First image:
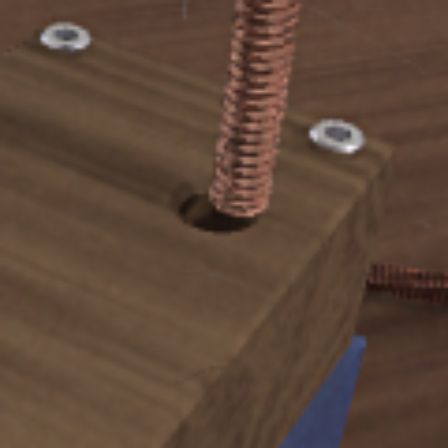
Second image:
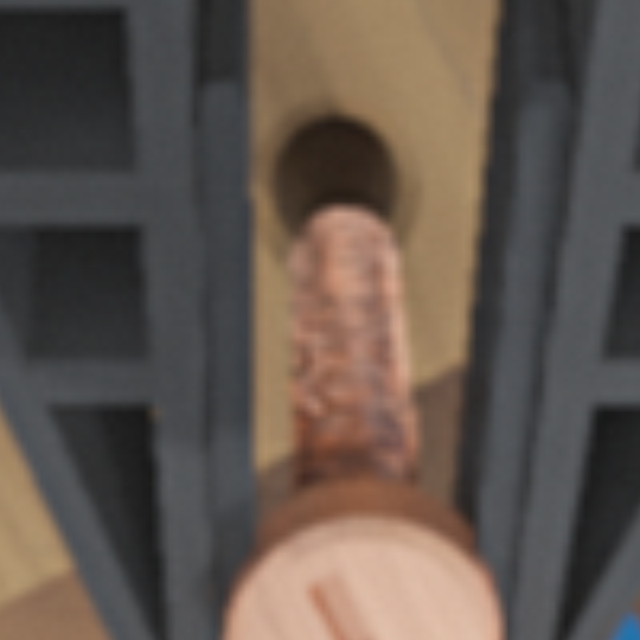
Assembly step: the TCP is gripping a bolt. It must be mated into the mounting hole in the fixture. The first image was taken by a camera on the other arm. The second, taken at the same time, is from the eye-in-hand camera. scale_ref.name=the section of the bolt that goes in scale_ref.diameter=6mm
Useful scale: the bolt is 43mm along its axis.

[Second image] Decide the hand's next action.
Shift the bolt 2.9 mm toward the viewer. Then guide it straight in.

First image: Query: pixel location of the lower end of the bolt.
(238, 200)

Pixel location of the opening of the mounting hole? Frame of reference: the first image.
(215, 204)

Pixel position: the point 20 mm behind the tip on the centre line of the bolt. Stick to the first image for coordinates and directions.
(265, 25)

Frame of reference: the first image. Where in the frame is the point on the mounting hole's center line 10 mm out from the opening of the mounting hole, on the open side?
(227, 122)

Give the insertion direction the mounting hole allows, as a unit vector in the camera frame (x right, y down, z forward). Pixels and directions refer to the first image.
[-0.07, 0.84, 0.54]

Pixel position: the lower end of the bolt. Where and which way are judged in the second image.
(343, 265)

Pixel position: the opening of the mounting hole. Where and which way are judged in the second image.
(335, 193)

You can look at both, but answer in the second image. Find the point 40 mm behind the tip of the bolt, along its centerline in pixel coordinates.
(361, 621)

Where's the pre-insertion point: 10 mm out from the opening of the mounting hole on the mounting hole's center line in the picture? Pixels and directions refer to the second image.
(339, 261)

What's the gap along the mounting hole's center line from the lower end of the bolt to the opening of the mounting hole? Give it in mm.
2.2 mm

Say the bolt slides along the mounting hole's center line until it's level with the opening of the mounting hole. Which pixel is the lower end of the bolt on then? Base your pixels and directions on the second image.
(342, 250)

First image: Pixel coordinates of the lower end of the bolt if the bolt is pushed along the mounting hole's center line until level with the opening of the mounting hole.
(235, 218)
